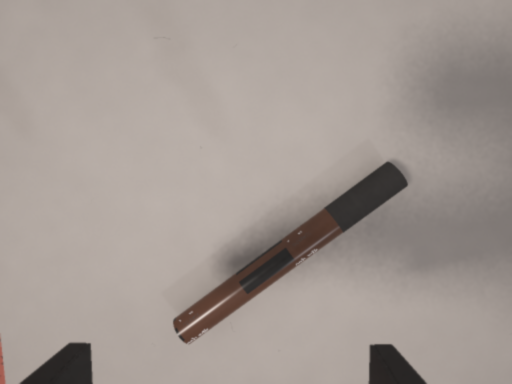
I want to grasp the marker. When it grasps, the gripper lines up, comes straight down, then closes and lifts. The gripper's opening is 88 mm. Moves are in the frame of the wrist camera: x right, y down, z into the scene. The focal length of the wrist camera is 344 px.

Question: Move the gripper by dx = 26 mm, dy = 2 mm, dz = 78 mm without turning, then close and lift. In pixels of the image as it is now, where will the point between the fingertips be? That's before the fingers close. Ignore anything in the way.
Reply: (288, 296)

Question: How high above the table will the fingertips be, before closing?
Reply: 5 mm

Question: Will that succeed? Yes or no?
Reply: No
